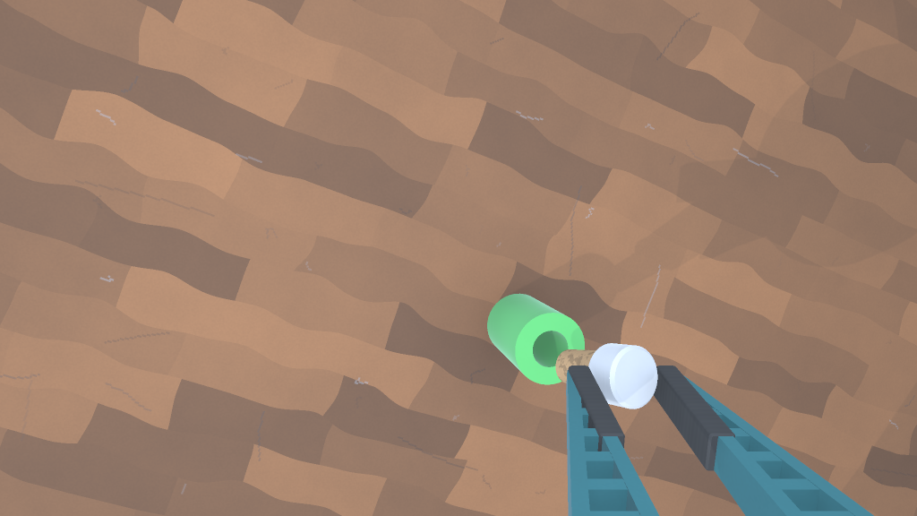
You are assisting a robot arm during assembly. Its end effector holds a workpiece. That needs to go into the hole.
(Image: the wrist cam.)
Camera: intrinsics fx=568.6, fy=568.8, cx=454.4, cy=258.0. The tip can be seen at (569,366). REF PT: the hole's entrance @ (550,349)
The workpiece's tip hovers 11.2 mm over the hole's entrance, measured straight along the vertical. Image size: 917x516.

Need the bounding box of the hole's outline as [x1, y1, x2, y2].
[532, 330, 568, 367]

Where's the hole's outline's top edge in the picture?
(550,330)

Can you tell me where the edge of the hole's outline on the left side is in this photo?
(532,350)

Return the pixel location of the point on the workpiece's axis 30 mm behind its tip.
(634,377)

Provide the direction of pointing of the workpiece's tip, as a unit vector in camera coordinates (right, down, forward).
[-0.44, 0.07, 0.90]

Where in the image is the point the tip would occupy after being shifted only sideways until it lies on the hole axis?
(562,358)

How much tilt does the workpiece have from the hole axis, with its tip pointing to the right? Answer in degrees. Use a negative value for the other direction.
-14.7

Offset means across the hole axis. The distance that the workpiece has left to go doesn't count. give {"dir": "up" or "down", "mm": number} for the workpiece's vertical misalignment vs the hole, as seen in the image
{"dir": "down", "mm": 3.0}

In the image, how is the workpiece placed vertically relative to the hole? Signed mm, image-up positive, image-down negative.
-3.0 mm

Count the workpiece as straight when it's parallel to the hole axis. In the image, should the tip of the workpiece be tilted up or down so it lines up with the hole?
up

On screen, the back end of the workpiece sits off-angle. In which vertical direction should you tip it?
Down

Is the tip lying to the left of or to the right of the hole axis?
Right
